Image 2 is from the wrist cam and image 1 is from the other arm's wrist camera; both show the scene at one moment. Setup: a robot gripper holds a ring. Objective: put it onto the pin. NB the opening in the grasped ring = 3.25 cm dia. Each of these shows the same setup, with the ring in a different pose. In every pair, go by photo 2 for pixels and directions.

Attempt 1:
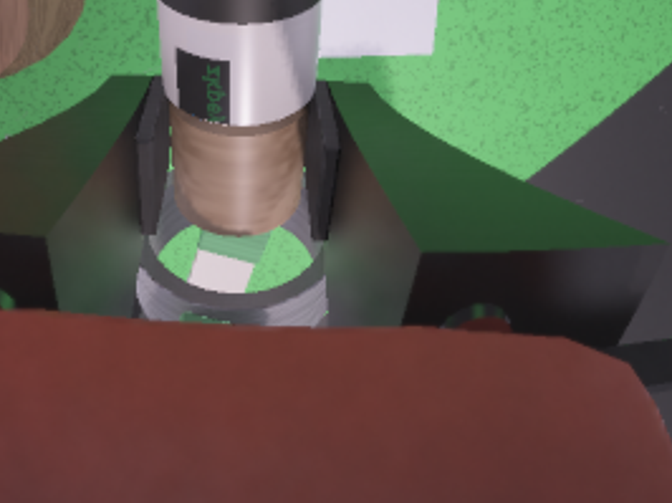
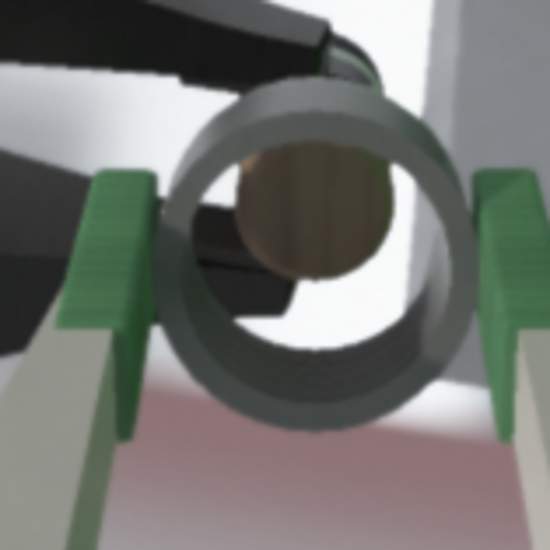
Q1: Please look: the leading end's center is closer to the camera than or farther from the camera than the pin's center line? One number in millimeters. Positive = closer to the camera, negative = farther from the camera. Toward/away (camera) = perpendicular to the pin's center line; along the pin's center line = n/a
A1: 0.0

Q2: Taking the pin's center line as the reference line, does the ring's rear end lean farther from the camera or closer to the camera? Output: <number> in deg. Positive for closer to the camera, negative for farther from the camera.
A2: 0.0

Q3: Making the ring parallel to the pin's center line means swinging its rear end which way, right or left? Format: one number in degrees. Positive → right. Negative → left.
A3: 0.0

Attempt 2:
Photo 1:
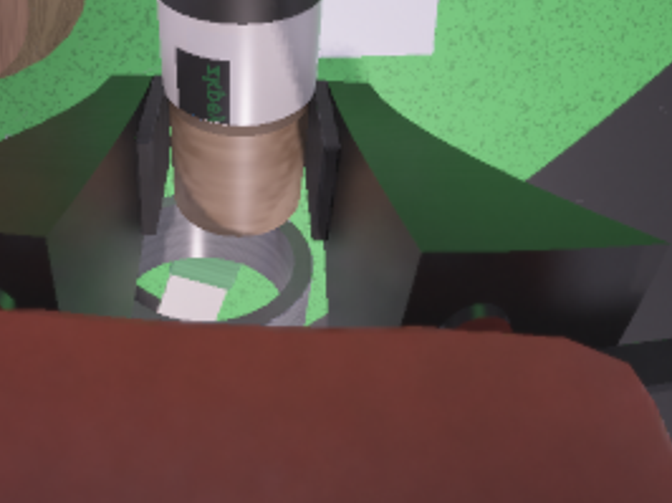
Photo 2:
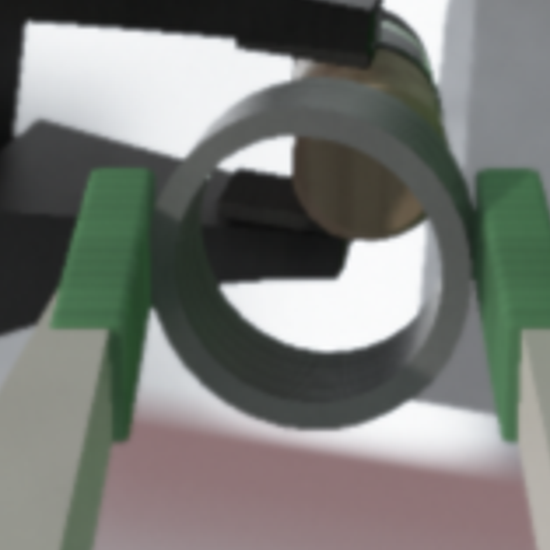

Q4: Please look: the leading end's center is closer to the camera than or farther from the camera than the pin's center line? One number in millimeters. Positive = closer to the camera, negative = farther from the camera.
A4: -4.6

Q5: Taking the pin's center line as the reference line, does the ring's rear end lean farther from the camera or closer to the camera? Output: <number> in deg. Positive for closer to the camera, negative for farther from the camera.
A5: 0.5

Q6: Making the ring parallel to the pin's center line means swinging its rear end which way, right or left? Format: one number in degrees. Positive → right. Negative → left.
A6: 7.9

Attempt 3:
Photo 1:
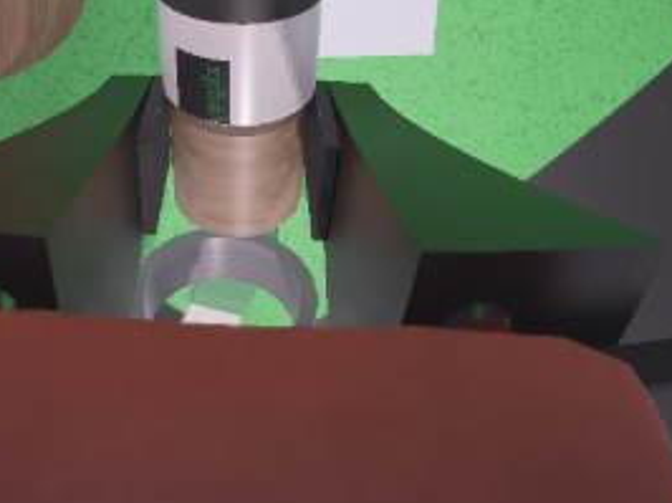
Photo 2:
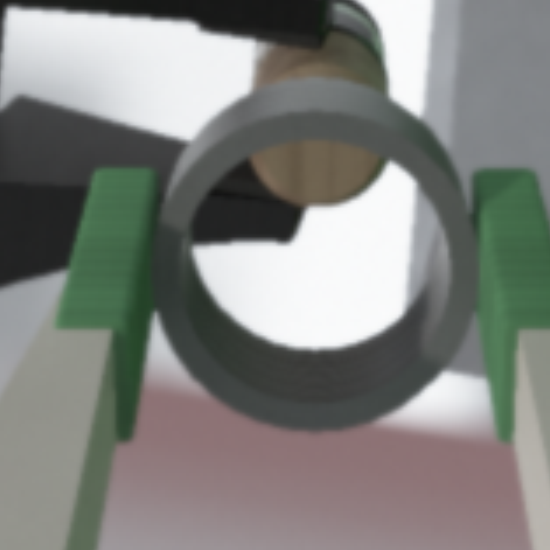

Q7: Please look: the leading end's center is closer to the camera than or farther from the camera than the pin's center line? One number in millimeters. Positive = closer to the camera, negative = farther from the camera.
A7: -2.4

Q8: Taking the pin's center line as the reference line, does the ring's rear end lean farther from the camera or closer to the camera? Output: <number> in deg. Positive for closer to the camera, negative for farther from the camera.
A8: 0.0

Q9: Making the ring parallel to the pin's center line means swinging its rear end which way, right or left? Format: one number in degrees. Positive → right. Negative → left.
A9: 0.2

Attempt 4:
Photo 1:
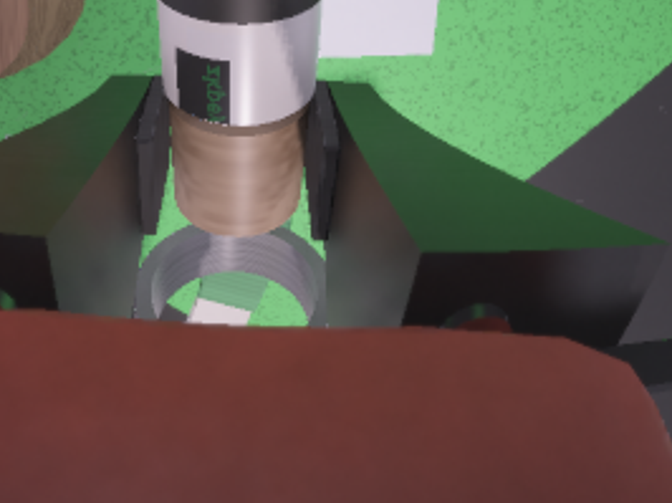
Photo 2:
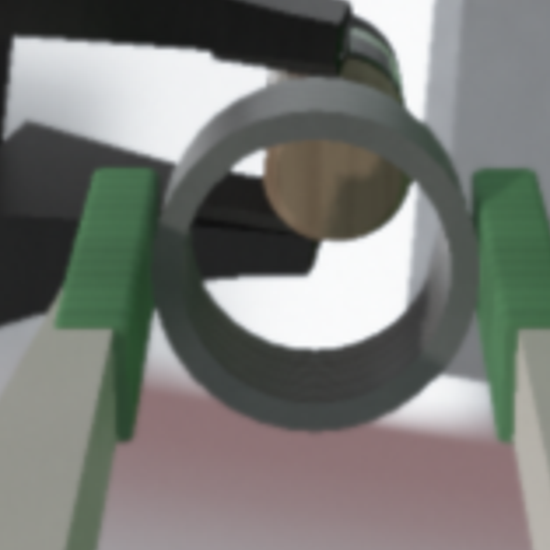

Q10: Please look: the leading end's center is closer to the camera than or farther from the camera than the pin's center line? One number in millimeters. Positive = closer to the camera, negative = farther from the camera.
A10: 0.4

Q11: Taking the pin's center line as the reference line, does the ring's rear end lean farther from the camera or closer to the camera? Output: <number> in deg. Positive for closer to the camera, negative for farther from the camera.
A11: 0.0

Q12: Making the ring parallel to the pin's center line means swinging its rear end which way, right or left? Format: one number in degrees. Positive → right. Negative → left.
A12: -0.4
